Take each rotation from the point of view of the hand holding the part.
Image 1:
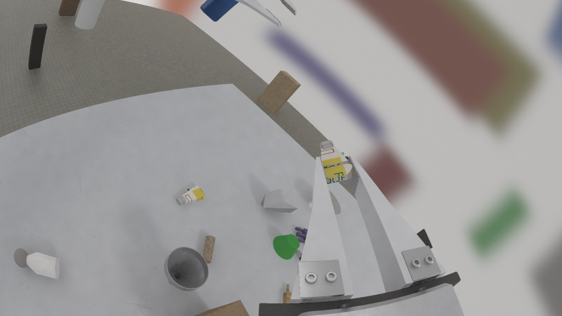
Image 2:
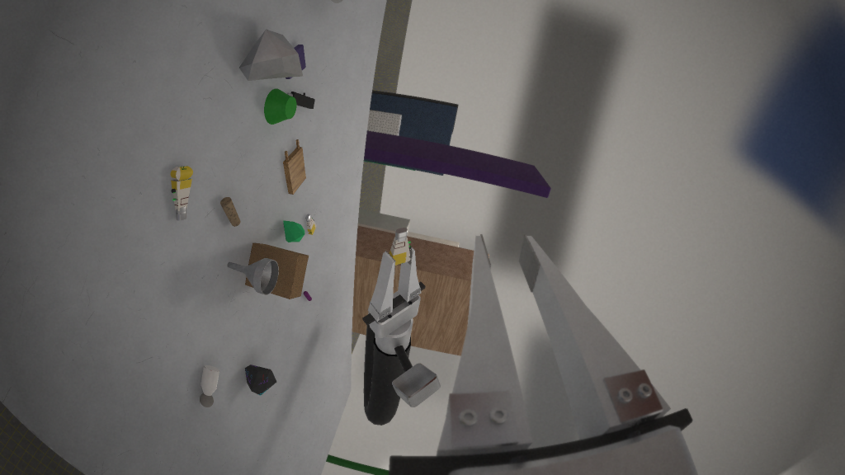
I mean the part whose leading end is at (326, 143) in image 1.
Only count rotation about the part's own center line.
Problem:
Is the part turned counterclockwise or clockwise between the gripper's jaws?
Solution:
counterclockwise
